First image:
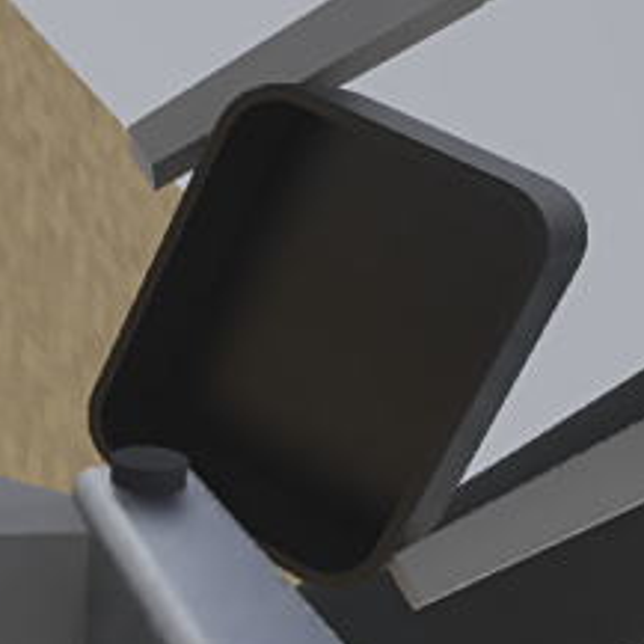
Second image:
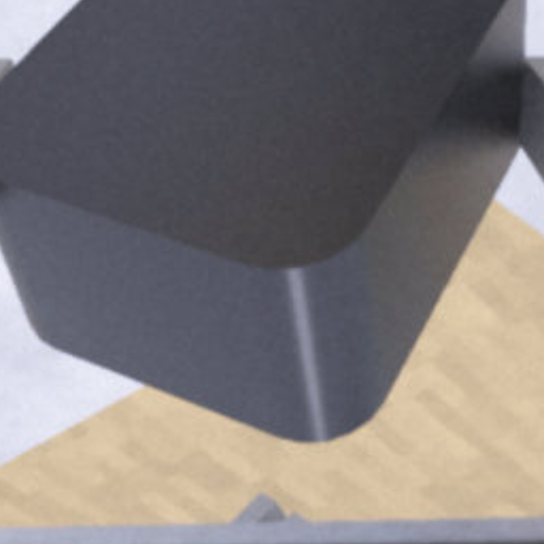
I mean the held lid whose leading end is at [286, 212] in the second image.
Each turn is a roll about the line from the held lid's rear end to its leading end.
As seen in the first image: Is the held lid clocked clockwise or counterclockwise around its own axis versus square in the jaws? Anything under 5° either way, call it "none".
counterclockwise
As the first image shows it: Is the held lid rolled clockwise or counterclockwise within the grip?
counterclockwise
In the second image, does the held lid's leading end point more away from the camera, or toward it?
away
